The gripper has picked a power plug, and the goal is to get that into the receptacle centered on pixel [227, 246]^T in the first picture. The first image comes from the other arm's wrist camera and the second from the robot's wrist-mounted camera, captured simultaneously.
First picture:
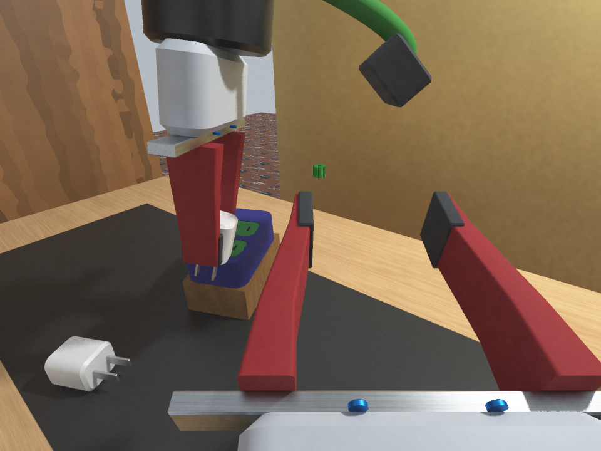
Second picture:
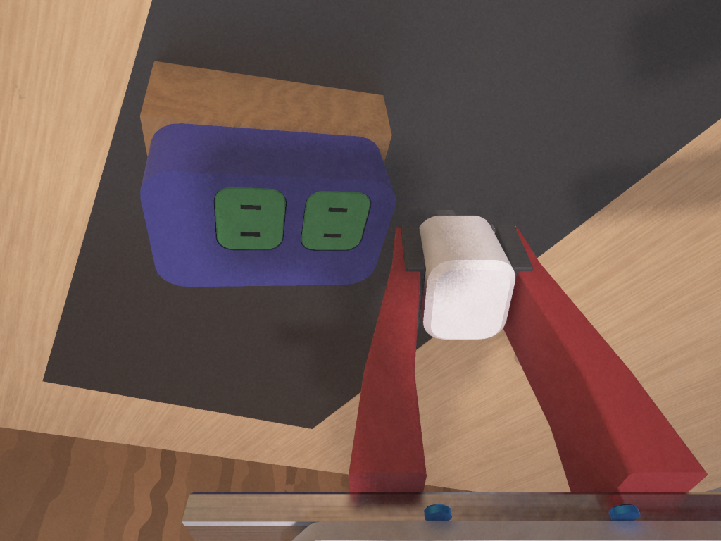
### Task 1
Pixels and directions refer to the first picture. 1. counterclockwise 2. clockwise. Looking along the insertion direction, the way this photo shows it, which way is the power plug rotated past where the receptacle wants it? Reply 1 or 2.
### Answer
1
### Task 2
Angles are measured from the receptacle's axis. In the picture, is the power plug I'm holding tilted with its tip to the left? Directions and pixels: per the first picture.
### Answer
Yes
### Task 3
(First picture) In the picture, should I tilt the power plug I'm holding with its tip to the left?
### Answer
No
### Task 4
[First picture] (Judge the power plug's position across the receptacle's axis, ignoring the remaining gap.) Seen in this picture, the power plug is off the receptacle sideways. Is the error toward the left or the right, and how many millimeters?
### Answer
Toward the left, 22 mm
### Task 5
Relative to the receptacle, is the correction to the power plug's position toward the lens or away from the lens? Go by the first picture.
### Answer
Away from the lens
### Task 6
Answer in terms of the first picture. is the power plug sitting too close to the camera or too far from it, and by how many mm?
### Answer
too close to the camera, 35 mm
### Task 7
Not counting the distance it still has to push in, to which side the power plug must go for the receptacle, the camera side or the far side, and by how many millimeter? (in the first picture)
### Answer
To the far side, 35 mm.
